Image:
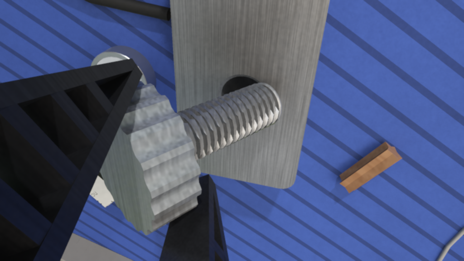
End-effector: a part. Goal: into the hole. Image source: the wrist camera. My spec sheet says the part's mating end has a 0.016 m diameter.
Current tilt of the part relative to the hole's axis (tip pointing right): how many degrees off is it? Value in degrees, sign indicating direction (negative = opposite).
32

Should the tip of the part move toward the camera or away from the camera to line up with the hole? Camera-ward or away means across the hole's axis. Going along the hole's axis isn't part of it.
away

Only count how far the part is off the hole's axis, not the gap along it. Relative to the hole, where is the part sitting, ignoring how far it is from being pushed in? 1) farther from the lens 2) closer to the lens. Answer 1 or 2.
2
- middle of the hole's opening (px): (242, 99)
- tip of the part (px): (265, 103)
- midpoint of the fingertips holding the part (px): (163, 135)
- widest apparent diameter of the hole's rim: 46 px
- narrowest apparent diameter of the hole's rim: 40 px
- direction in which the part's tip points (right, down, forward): [0.75, -0.34, 0.57]
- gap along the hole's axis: 4.5 mm
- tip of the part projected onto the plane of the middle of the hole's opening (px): (268, 97)
